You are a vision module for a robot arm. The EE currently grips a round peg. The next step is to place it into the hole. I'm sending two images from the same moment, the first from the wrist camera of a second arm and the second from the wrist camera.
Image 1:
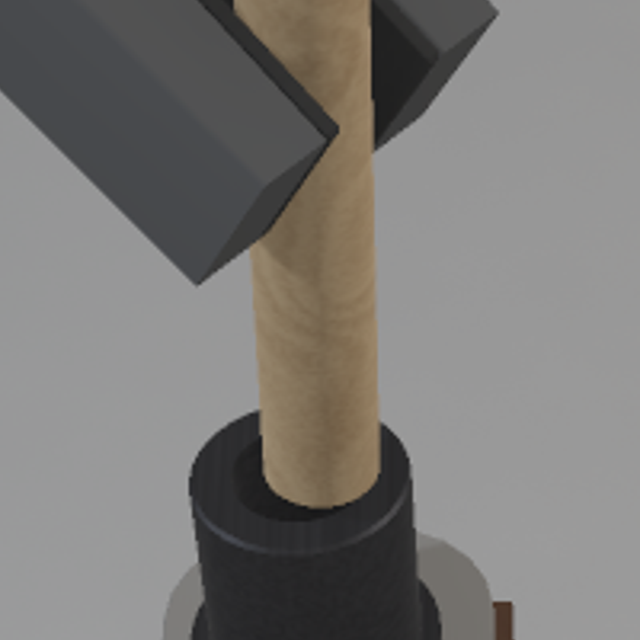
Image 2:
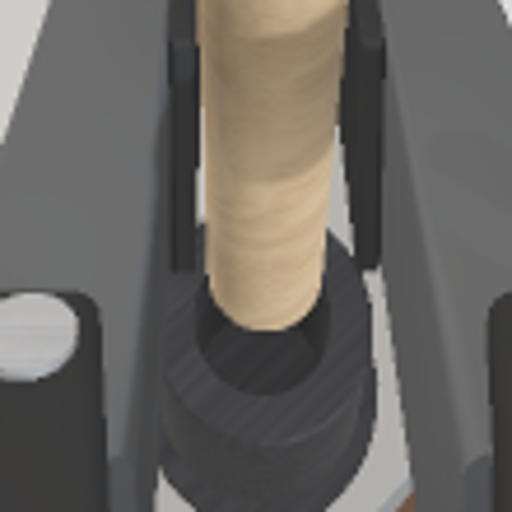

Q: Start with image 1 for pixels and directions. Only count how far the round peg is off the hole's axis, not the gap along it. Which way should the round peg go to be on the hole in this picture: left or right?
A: left

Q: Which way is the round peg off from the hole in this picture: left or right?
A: right

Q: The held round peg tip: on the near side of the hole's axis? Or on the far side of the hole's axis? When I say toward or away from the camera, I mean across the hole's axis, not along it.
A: Near side

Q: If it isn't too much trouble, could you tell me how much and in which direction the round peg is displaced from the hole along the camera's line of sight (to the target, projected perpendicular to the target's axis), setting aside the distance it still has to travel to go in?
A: 2.5 mm toward the camera

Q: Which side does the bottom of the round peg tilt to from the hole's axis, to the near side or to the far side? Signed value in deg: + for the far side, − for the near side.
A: 2

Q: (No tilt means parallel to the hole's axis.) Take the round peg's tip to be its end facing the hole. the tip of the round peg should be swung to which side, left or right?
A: right

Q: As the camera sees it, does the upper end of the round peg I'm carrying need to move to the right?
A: No
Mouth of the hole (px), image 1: (299, 473)
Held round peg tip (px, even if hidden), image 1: (322, 471)
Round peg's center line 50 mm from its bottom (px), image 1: (303, 34)
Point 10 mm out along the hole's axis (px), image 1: (291, 395)
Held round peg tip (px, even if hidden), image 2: (264, 272)
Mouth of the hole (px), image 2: (262, 317)
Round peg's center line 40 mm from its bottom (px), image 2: (270, 65)
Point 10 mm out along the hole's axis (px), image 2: (263, 281)
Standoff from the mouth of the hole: 2.4 mm
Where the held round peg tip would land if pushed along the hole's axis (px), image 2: (264, 281)
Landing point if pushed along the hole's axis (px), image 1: (323, 489)

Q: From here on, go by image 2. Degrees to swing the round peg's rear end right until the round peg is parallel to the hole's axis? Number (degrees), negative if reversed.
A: 0

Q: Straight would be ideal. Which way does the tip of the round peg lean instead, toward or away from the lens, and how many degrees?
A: Toward the lens, 3°

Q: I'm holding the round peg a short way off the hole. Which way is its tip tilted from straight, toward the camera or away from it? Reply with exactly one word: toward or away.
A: toward
